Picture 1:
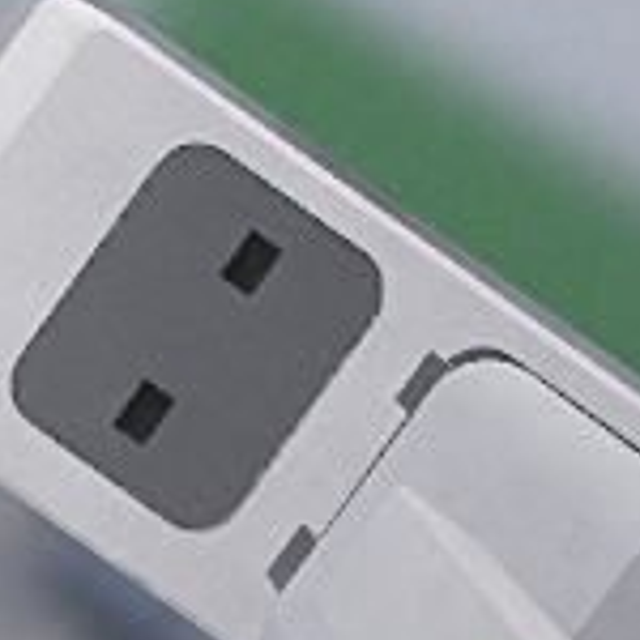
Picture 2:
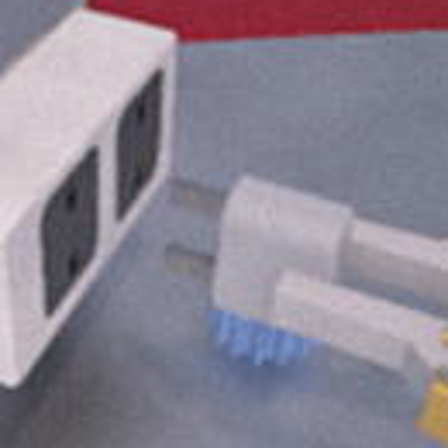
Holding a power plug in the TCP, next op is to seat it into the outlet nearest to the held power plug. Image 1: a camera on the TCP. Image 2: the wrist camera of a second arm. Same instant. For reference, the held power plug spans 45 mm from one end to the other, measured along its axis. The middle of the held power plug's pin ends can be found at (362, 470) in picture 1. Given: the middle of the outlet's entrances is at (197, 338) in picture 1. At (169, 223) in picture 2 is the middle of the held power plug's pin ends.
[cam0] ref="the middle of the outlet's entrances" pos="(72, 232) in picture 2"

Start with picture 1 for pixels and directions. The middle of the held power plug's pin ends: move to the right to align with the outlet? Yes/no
No
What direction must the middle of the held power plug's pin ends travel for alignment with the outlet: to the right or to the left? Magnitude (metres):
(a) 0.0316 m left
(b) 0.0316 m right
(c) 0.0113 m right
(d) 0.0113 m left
d
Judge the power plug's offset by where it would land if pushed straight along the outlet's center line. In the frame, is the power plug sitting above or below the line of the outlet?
Below
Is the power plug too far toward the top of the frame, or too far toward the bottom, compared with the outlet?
Too far toward the bottom
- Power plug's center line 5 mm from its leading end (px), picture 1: (381, 493)
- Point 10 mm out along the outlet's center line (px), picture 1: (220, 369)
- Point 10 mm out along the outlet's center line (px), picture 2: (107, 244)
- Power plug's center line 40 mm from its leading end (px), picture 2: (317, 270)
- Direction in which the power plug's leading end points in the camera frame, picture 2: [-0.91, -0.29, 0.29]
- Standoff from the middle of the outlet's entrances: 0.0218 m
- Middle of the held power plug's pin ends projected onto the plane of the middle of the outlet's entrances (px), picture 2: (93, 199)
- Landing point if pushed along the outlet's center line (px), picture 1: (291, 386)
